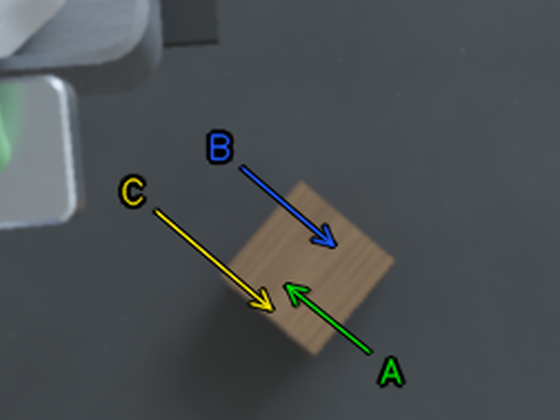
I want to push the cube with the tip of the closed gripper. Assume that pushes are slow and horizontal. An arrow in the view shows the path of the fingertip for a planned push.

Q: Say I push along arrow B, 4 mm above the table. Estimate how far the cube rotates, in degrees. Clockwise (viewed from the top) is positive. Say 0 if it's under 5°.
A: 46
